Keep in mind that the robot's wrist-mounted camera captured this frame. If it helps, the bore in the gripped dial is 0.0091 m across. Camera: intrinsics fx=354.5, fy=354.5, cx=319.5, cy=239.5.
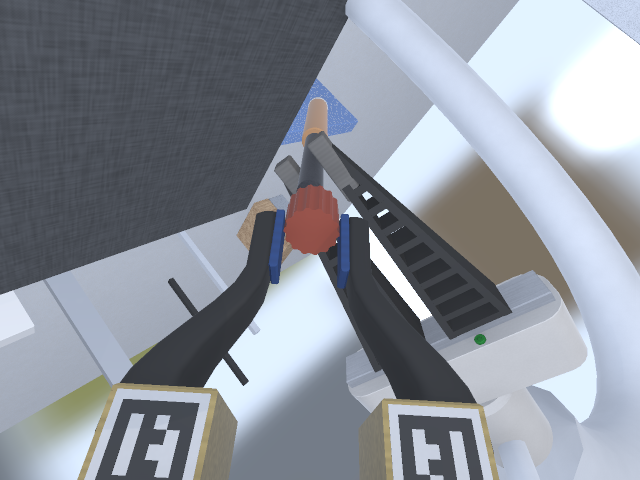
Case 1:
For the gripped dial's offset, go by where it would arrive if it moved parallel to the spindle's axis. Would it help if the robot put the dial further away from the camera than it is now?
Yes

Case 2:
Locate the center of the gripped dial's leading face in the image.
(313, 207)

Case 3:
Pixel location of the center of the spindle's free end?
(309, 194)

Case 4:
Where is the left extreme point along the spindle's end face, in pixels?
(302, 194)

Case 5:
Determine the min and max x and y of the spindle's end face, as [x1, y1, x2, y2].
[302, 187, 317, 201]

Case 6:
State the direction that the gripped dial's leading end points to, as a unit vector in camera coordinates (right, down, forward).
[0.02, -0.56, 0.83]

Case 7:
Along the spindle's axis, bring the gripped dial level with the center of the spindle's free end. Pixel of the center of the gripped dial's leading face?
(314, 192)
